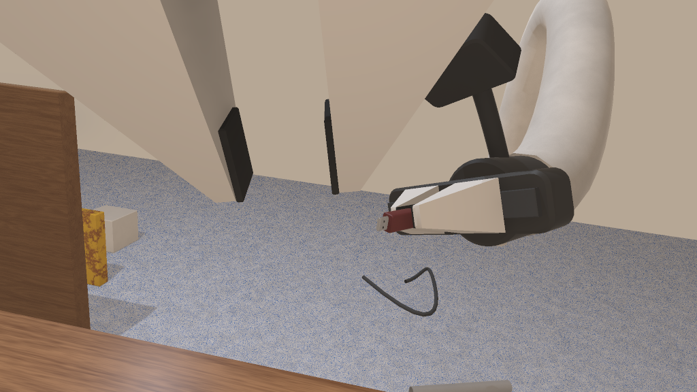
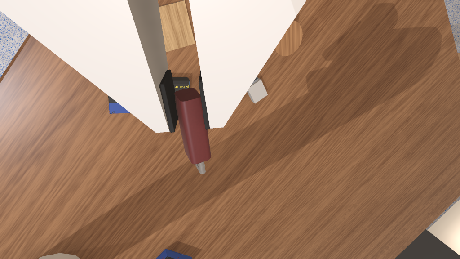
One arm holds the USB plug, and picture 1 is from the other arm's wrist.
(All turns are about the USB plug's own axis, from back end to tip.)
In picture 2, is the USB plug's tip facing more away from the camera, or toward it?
Away
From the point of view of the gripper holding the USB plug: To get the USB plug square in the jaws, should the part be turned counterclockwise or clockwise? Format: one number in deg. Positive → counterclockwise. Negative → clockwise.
-23
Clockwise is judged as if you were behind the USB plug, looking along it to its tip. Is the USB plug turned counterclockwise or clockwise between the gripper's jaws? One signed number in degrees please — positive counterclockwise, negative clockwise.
23
